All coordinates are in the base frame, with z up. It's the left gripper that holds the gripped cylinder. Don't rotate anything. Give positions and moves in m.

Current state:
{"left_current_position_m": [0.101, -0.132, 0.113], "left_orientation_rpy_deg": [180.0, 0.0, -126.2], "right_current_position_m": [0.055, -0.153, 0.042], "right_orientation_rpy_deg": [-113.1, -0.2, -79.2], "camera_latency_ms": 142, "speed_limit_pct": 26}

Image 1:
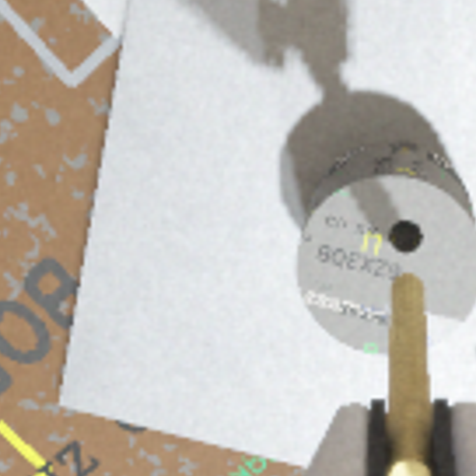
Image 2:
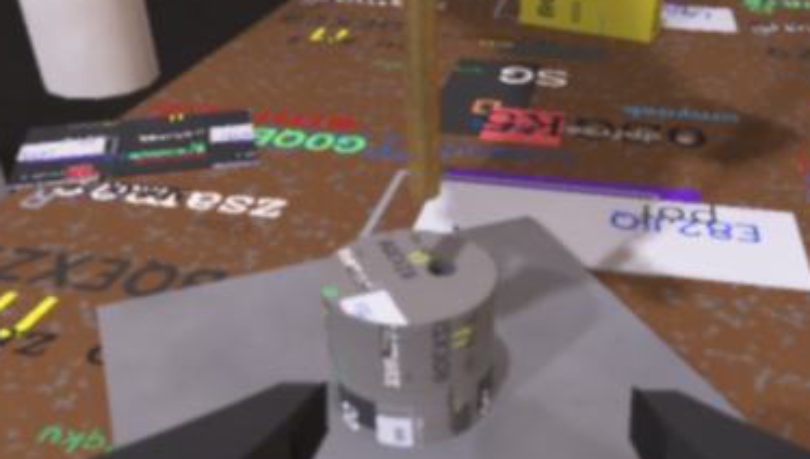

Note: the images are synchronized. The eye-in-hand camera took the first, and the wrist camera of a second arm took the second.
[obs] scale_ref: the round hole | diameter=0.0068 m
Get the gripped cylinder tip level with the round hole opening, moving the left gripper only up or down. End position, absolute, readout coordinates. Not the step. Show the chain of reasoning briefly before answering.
Now at [0.101, -0.132, 0.113]
Move by [0.000, 0.000, -0.019]
x: 0.101 + 0.000 = 0.101
y: -0.132 + 0.000 = -0.132
z: 0.113 - 0.019 = 0.094
=> [0.101, -0.132, 0.094]
